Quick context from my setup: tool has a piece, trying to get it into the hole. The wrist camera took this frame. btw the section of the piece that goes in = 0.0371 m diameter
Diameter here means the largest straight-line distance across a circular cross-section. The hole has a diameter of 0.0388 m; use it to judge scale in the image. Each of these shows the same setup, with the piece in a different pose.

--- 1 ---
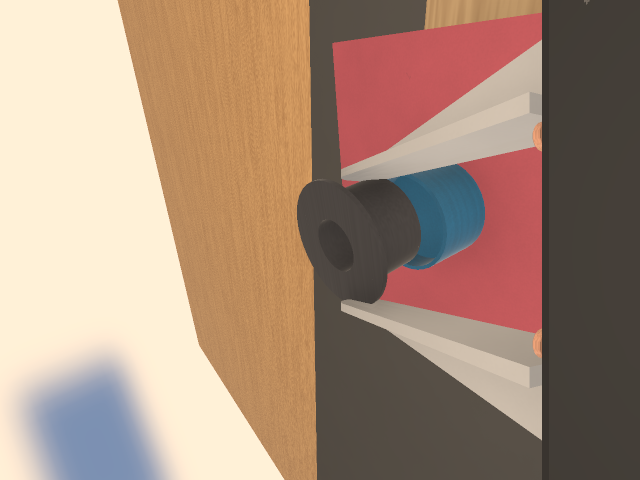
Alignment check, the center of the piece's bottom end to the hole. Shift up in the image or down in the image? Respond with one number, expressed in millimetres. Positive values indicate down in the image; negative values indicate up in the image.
3
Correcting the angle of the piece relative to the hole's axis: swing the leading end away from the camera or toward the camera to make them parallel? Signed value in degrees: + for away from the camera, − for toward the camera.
2.1
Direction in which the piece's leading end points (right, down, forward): [0.80, -0.37, 0.47]
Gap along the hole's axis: 9 mm

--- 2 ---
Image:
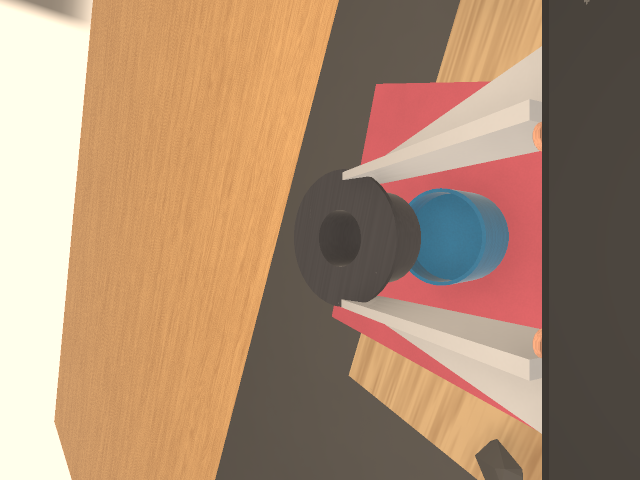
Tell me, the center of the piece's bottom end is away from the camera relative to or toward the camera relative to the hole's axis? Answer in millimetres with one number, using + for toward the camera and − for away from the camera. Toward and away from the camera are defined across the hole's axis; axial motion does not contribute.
-12
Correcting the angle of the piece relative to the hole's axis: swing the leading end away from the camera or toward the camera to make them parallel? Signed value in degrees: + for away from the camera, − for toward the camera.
0.0
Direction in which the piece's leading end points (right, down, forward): [0.71, -0.01, 0.70]
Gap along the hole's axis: 24 mm

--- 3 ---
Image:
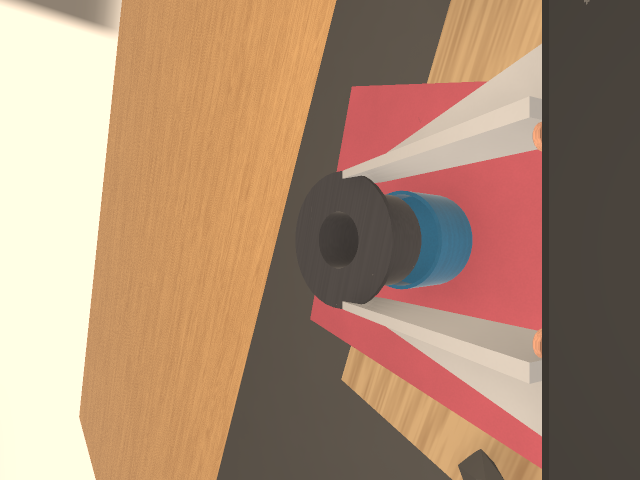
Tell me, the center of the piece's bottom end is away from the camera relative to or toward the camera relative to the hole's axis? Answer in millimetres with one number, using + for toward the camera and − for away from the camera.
0
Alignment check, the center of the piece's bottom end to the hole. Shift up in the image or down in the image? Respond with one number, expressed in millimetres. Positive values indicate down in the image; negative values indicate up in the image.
0
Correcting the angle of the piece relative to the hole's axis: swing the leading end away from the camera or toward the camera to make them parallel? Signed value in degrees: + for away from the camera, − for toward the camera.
0.0
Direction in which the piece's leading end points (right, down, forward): [0.75, 0.00, 0.66]
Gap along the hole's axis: 10 mm

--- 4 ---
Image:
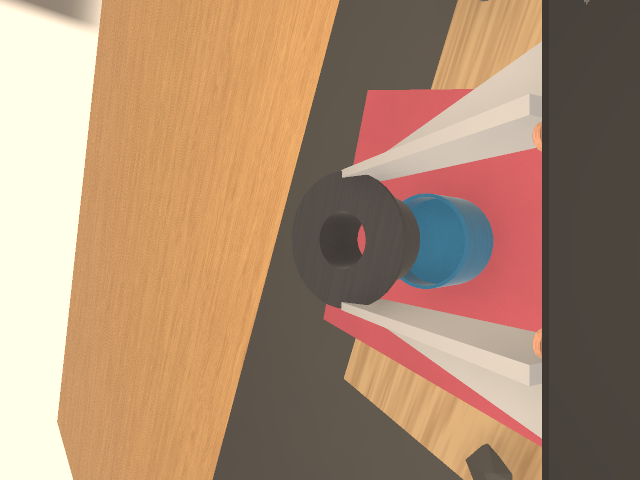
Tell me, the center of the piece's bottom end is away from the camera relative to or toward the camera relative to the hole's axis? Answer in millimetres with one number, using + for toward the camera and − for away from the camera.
-7
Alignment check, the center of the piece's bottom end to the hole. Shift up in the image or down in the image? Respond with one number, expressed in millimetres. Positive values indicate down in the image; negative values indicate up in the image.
1
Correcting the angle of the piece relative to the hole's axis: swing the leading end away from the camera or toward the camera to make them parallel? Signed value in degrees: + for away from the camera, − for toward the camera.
-6.2
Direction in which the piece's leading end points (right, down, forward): [0.64, -0.01, 0.77]
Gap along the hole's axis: 22 mm

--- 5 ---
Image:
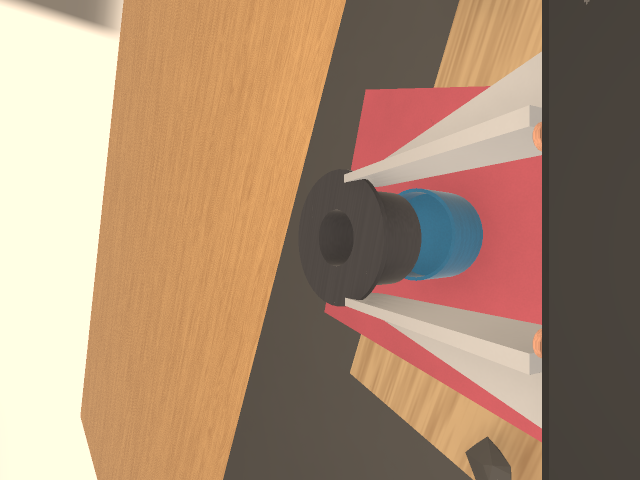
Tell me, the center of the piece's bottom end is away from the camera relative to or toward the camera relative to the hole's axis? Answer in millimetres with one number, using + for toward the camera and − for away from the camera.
4
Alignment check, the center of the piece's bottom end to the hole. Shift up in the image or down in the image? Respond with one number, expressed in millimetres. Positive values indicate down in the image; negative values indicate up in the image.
-2
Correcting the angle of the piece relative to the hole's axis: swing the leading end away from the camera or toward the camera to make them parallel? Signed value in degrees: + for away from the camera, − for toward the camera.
5.8
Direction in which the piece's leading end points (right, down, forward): [0.81, 0.00, 0.59]
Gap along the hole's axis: 25 mm

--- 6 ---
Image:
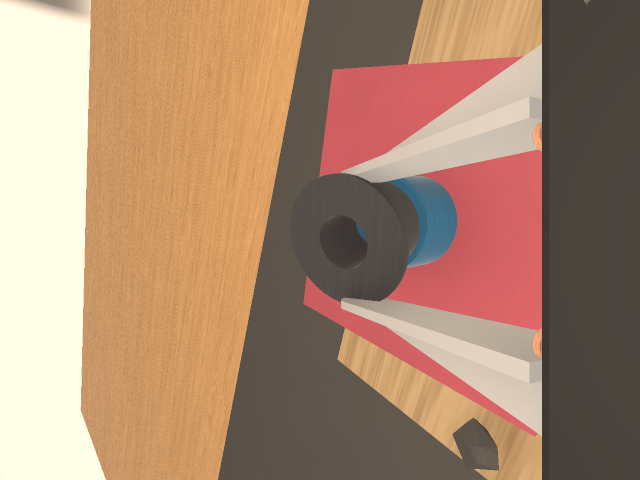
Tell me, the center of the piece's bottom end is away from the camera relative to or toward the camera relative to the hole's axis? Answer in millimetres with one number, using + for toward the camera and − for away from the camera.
3
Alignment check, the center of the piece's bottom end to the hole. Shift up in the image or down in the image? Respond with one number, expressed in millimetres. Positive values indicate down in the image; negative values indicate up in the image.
0
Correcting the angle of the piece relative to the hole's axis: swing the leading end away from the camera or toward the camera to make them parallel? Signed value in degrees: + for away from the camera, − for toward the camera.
-7.8
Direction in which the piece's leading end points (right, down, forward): [0.60, -0.30, 0.74]
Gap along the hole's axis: 9 mm

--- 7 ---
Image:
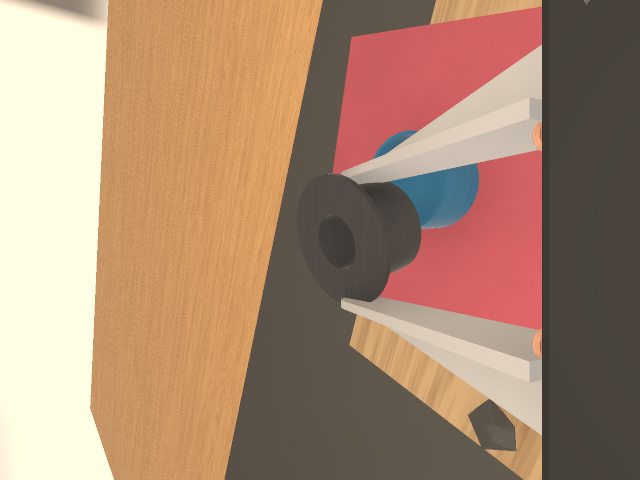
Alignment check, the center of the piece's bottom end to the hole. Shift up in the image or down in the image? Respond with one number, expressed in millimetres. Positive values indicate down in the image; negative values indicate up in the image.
-19
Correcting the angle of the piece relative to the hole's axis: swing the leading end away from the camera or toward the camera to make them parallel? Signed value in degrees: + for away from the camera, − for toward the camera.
4.5
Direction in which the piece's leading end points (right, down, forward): [0.78, -0.26, 0.57]
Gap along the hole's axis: 14 mm

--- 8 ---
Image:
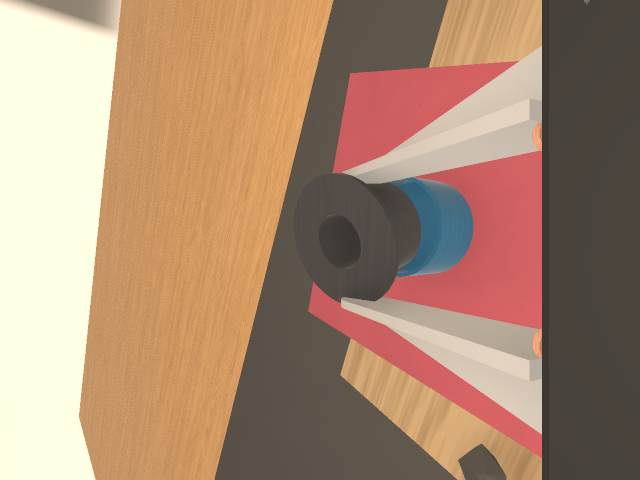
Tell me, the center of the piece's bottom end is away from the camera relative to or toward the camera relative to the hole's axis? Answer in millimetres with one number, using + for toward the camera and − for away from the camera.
-3
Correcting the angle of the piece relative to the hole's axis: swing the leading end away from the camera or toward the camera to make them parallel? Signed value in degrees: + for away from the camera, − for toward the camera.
-2.1
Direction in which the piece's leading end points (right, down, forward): [0.71, -0.25, 0.66]
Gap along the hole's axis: 7 mm
